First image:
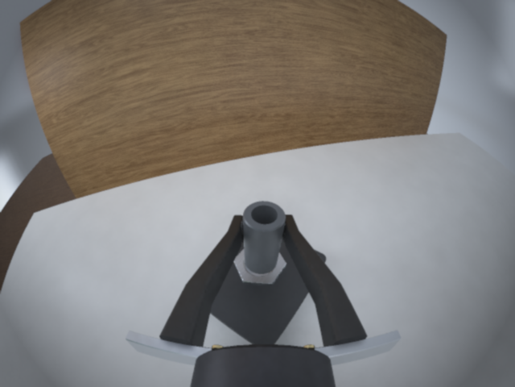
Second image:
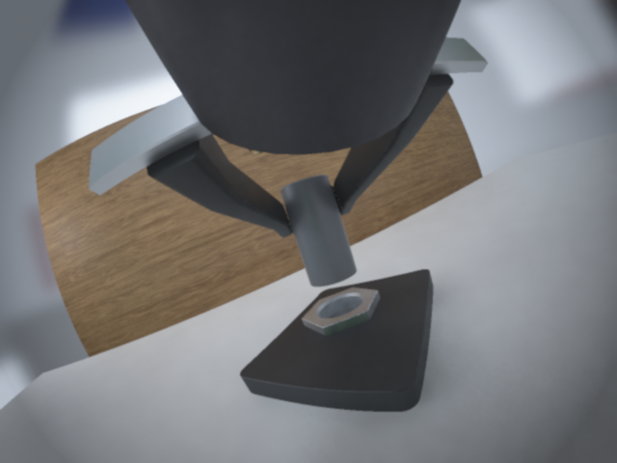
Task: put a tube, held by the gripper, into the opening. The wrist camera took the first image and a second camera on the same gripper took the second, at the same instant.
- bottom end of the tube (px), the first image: (260, 259)
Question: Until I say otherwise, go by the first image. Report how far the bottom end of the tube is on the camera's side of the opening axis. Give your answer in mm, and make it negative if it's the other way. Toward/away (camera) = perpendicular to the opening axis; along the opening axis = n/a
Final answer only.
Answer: 13.8
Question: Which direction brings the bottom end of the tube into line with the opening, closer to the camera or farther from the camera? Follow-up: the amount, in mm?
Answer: farther, 13.8 mm
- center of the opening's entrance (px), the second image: (339, 304)
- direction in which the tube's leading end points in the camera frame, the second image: [0.31, 0.95, 0.06]
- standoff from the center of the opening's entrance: 27.4 mm
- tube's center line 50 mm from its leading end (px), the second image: (311, 207)
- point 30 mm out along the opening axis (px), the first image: (259, 247)
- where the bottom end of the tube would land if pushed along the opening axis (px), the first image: (261, 272)
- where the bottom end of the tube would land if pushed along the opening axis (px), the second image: (345, 310)
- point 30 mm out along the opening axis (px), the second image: (326, 270)
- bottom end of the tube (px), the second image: (333, 276)
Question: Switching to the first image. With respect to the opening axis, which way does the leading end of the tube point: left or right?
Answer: left
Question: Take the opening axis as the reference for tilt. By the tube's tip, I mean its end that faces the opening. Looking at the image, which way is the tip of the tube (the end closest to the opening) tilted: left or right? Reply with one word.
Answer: left
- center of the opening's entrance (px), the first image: (259, 261)
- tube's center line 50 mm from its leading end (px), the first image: (263, 229)
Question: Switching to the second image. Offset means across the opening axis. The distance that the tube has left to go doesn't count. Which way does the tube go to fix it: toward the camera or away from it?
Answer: Away from the camera, 13.6 mm.
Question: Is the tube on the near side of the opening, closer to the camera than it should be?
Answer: Yes
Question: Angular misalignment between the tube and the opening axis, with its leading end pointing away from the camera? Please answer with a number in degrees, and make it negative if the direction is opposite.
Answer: -1
